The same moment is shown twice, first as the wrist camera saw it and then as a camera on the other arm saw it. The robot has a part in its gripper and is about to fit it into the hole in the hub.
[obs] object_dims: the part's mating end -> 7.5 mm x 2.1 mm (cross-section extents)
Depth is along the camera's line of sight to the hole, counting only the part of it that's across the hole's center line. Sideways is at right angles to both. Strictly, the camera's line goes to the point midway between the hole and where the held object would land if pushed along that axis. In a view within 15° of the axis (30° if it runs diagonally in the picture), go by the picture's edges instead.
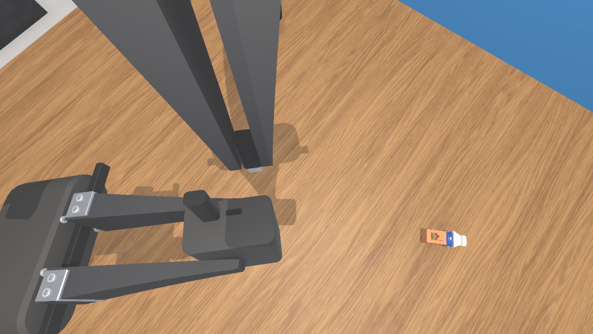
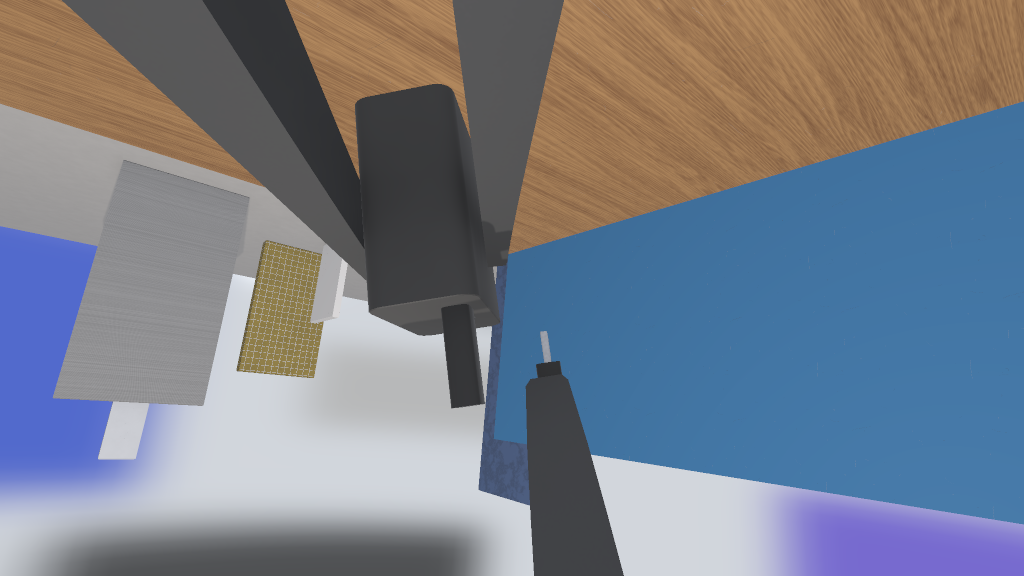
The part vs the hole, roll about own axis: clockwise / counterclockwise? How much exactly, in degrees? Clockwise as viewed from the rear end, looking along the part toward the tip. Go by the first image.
0.0°

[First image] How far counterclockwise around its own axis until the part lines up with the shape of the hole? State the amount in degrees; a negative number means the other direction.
0.0

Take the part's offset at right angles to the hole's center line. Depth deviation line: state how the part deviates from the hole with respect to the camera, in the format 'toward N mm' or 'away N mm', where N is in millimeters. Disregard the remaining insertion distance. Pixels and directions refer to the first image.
away 14.8 mm

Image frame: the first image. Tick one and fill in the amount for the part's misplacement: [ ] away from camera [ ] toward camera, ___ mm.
Away from camera, 14.8 mm

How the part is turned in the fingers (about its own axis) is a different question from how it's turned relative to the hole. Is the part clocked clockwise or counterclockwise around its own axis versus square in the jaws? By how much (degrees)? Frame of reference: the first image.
0.0°

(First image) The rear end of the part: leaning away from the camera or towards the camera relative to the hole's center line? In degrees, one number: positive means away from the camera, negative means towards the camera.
-0.7

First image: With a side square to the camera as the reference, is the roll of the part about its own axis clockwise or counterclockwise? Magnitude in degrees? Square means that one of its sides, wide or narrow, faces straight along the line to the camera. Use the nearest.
12.5° clockwise
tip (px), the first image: (255, 170)
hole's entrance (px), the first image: (233, 211)
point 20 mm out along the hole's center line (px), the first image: (224, 198)
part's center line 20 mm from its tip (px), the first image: (249, 152)
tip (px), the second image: (543, 332)
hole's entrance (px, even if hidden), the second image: (467, 317)
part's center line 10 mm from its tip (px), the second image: (548, 365)
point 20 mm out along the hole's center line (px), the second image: (475, 387)
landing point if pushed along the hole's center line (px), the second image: (540, 314)
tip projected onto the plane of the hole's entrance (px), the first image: (256, 174)

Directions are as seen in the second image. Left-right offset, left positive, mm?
-22.1 mm

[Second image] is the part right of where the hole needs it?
yes
